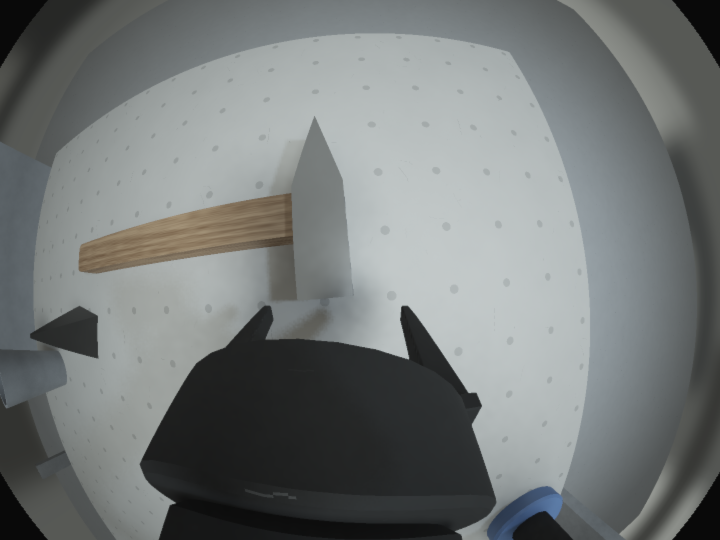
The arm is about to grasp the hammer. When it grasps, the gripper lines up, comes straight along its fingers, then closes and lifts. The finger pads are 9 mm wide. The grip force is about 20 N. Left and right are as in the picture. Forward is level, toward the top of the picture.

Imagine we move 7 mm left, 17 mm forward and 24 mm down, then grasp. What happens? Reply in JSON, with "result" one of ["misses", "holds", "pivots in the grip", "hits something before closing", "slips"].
{"result": "pivots in the grip"}
